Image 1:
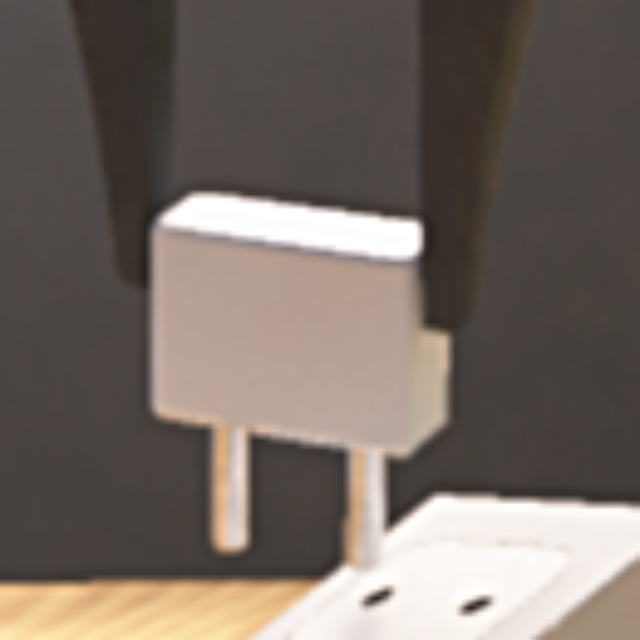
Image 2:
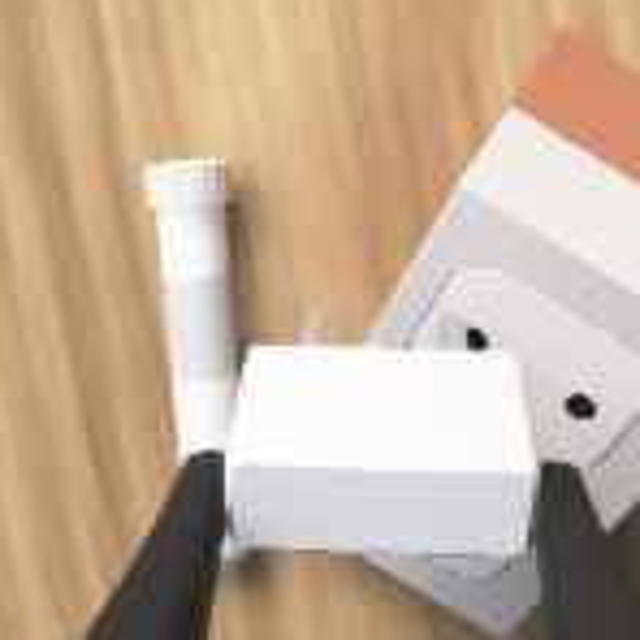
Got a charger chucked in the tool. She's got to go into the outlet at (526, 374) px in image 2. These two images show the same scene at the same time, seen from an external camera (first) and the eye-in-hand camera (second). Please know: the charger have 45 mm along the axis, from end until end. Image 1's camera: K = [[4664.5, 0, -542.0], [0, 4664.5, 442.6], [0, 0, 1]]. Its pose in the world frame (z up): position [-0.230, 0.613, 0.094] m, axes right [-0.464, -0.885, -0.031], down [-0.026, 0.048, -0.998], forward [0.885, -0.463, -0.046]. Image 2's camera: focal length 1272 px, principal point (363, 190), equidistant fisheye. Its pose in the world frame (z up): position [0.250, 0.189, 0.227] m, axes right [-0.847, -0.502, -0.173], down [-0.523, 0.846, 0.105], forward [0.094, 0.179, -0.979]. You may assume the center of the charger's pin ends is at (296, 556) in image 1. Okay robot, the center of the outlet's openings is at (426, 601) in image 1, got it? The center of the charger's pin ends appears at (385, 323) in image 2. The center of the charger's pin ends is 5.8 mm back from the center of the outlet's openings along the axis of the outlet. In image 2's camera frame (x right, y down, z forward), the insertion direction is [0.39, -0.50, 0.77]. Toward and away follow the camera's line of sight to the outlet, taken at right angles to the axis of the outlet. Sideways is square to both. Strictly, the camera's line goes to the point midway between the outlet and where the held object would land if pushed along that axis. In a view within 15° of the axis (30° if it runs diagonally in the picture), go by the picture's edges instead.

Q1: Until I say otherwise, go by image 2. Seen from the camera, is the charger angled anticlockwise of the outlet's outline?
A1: Yes
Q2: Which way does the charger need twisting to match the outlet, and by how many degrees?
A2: Clockwise, 24°
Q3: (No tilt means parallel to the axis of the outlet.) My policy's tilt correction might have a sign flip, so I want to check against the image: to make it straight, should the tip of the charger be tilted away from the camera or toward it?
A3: The tip should be tilted toward the camera.
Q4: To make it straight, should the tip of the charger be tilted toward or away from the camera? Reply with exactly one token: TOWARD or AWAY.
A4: TOWARD
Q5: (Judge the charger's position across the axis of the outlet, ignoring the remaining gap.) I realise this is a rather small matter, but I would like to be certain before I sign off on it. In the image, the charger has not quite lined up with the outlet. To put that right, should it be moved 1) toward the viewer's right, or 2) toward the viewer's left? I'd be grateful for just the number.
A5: 1
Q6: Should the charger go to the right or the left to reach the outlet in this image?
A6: The right
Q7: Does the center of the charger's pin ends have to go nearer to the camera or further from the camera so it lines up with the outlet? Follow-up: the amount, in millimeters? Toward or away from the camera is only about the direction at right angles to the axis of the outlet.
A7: Further, 0.4 mm
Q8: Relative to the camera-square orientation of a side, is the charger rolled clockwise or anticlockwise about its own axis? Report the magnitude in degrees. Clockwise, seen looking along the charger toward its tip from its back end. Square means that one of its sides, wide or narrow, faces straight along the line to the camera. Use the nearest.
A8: Clockwise, 1°
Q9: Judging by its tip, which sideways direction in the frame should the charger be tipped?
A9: Right
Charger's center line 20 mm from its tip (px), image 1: (297, 412)
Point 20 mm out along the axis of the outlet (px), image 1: (363, 465)
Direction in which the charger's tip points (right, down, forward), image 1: [0.06, 0.93, 0.36]
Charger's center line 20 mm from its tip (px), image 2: (384, 395)
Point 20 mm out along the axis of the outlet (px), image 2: (482, 462)
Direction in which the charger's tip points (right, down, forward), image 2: [0.03, -0.38, 0.92]
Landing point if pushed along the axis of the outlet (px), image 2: (400, 300)
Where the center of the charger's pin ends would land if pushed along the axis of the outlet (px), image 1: (314, 594)
